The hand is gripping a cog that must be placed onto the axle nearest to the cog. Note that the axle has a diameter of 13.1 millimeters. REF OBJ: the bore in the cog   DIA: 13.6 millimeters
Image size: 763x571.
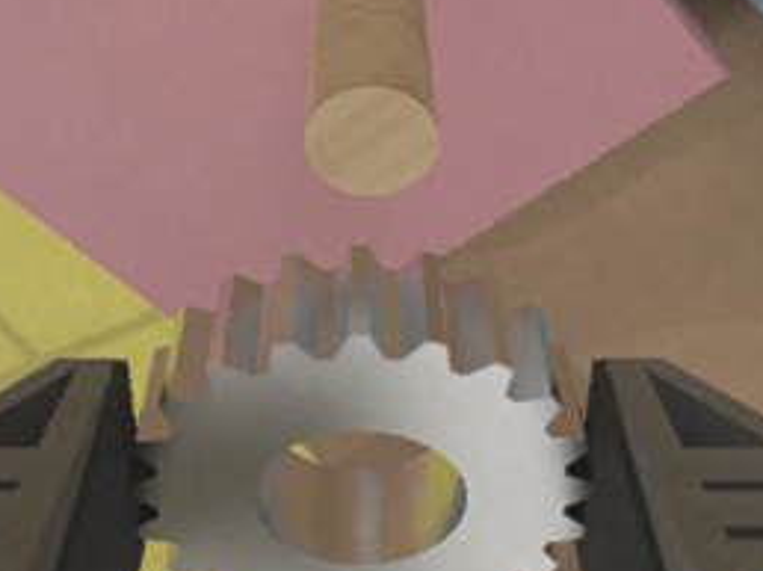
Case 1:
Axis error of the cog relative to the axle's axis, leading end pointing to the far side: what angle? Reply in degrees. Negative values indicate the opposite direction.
0

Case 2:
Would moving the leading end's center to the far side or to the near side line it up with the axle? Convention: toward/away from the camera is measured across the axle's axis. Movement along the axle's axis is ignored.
Far side

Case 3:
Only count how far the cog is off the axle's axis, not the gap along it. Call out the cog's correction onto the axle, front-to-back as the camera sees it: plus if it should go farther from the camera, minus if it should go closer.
+2 mm

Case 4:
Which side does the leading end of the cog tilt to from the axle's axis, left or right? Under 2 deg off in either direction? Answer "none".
none

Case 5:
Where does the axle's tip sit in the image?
(371, 143)

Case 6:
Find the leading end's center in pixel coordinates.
(360, 406)

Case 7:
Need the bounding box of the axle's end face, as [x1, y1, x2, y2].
[304, 87, 438, 195]

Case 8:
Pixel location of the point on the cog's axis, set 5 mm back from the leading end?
(360, 467)

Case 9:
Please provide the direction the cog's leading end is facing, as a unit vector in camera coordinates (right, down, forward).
[0.00, -0.53, 0.85]

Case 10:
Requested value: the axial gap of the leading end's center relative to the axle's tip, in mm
33 mm

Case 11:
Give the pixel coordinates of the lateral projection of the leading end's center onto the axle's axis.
(375, 426)

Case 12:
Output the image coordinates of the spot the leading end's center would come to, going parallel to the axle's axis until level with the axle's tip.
(360, 125)
